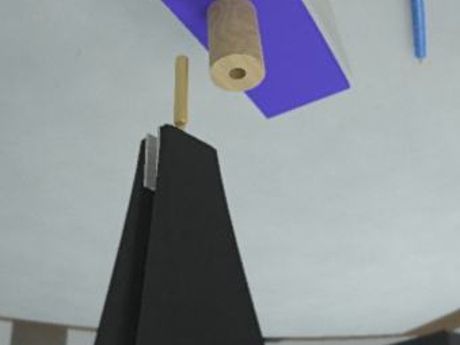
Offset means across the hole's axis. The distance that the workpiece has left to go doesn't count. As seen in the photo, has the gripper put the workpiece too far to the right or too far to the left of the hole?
It has put it too far to the left.
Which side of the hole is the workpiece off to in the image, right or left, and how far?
Left, 15.7 mm
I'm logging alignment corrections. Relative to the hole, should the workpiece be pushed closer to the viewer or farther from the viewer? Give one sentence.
It should be pushed farther from the viewer.
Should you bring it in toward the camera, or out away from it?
Out away from it
